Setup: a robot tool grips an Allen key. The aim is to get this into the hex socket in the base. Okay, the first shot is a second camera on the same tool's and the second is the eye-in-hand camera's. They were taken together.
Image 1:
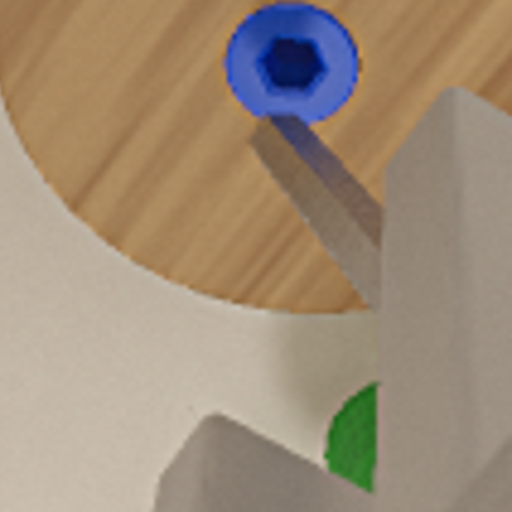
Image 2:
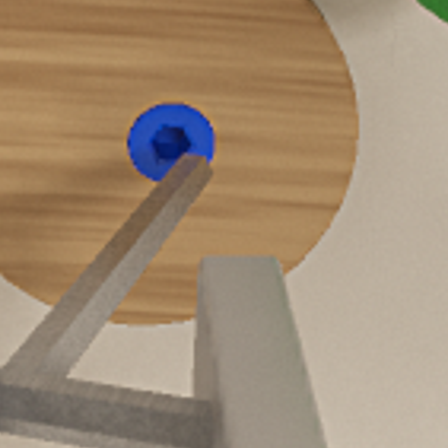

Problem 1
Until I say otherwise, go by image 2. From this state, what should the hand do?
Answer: Swing the Allen key's tail end 16 deg to the right and 10 deg further from the camera, pivoting on its tip. Roll it 3 deg clockwise, as seen from its tail end. Shift the Allen key 3.1 mm to the left and 0.5 mm further from the camera. Then slide it straight in.
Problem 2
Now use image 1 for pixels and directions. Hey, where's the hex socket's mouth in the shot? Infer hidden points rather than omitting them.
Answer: (291, 67)
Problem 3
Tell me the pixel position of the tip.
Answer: (278, 139)
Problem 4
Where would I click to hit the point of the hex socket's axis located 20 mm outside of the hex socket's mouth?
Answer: (280, 141)
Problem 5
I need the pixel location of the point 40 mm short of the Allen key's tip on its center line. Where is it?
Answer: (363, 242)
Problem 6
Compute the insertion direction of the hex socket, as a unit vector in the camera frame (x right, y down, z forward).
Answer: [0.00, -0.55, 0.84]
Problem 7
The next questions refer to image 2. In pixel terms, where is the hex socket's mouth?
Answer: (171, 145)
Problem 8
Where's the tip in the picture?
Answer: (193, 170)
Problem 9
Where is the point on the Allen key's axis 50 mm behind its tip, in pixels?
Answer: (106, 282)
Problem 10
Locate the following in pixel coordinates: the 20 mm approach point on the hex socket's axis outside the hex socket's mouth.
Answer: (178, 194)
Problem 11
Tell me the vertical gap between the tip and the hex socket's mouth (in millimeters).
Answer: 13.0 mm
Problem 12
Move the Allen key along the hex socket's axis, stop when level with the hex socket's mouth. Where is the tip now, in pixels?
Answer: (188, 140)
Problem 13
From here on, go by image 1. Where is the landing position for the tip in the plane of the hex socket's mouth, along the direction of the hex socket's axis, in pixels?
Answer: (286, 91)
